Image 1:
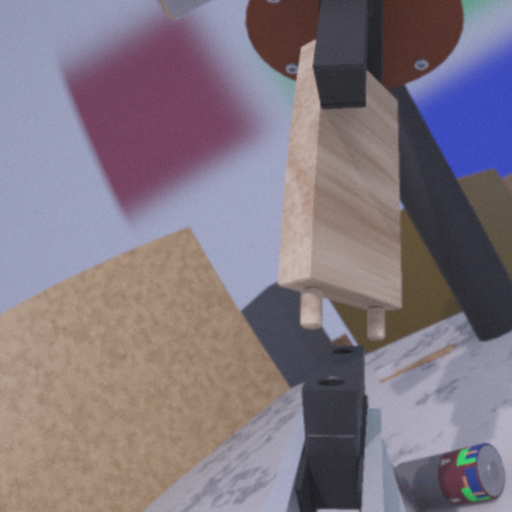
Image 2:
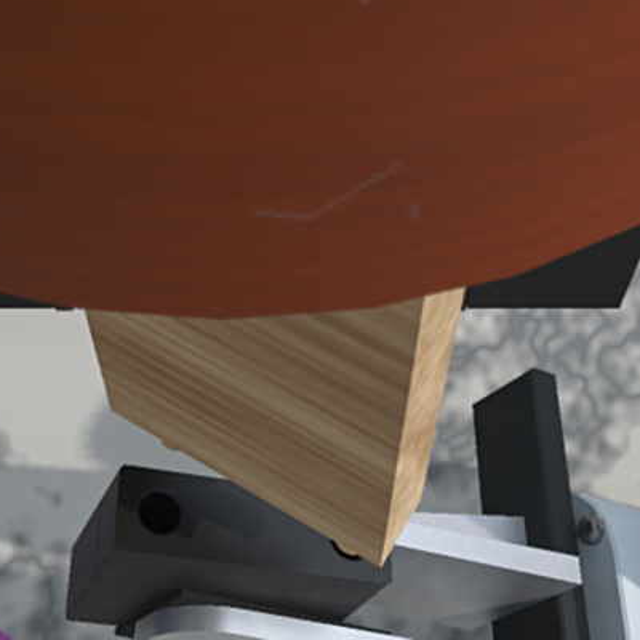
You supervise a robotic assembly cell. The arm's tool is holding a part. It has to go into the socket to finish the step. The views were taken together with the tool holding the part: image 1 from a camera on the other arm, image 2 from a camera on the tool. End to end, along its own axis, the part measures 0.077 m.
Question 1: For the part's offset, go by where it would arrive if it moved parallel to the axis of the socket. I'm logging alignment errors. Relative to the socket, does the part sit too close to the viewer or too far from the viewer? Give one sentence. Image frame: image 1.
It sits too far from the viewer.

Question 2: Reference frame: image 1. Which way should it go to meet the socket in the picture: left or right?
Left

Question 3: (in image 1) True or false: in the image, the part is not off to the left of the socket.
True

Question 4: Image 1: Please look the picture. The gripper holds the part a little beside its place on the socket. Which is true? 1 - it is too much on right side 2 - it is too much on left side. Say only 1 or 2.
1

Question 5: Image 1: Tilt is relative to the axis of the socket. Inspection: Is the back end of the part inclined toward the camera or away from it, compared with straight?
The back end is inclined 20° away from the camera.

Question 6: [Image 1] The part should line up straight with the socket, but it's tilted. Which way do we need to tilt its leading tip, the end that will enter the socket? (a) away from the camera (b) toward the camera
a

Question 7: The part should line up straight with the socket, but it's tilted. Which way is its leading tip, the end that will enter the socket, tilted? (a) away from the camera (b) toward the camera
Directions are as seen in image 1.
b
